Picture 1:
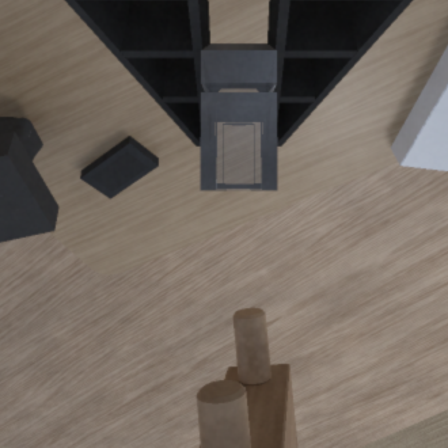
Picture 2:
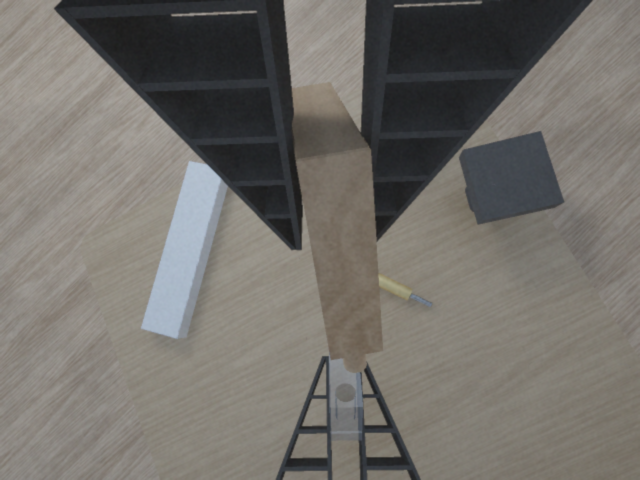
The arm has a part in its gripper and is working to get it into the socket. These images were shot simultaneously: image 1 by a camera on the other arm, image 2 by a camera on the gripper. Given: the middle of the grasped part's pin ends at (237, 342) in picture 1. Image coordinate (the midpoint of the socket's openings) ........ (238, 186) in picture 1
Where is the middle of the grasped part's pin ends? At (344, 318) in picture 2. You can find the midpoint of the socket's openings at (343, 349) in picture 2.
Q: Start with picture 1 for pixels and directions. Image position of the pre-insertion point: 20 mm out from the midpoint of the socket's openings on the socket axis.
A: (238, 285)

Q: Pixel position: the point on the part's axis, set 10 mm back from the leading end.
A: (242, 398)

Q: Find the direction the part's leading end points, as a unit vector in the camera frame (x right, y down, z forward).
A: [-0.09, -0.99, 0.08]

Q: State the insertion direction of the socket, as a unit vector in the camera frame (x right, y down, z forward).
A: [0.00, -1.00, 0.09]

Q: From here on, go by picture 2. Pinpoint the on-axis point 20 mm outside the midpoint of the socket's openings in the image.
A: (343, 315)

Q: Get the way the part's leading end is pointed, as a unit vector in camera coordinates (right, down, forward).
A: [0.13, 0.82, 0.56]

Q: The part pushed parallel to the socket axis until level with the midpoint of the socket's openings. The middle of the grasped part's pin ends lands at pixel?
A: (344, 368)

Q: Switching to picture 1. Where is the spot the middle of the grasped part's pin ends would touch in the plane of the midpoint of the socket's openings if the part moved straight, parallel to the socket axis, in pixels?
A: (237, 187)

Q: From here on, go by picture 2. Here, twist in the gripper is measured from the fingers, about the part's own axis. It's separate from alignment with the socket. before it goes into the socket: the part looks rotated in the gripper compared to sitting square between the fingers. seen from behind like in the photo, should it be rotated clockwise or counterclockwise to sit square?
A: clockwise

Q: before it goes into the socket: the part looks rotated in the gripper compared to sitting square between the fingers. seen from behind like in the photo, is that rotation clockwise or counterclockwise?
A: counterclockwise

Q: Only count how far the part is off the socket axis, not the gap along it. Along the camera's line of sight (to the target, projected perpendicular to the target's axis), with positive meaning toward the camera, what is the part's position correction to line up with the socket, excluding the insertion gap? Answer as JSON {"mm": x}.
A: {"mm": -9.7}

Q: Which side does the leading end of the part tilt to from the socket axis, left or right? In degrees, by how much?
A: 5 degrees right

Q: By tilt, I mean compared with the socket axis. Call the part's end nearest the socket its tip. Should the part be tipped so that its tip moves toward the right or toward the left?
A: Its tip should move toward the left.

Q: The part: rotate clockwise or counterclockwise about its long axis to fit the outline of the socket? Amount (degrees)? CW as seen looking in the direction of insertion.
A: 7 degrees clockwise

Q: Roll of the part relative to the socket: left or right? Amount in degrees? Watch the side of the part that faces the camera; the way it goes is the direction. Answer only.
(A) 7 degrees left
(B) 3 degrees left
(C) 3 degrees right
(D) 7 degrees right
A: D

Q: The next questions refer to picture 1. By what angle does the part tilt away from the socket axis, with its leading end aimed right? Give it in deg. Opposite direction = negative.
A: -5

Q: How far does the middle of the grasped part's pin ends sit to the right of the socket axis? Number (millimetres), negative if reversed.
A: -0.2
